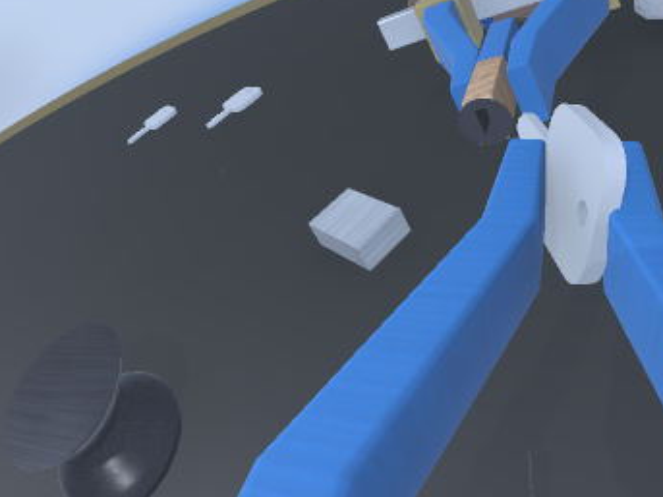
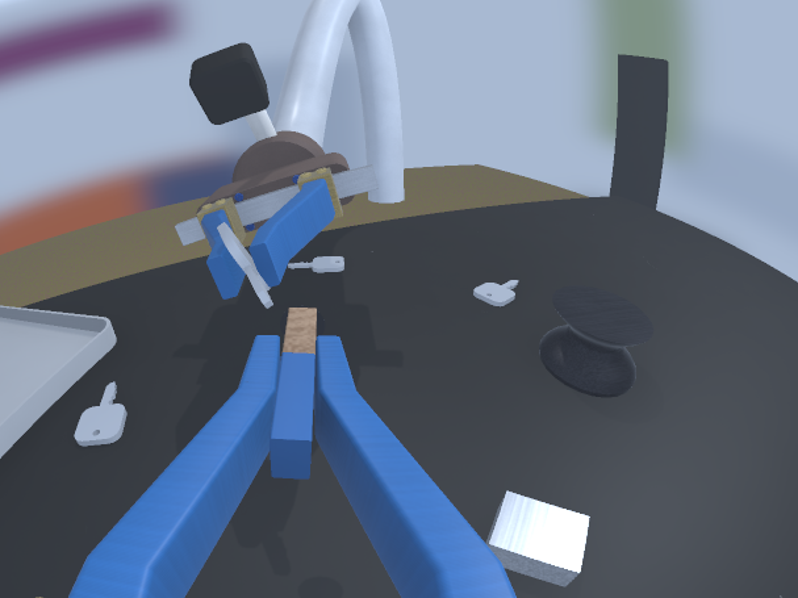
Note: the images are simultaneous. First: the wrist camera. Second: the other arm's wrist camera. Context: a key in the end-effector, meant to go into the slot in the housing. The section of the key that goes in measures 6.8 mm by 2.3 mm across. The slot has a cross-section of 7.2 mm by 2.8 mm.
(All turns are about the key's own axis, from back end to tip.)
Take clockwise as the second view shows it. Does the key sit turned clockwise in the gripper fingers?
No
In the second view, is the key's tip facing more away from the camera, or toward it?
Toward
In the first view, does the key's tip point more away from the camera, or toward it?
Away
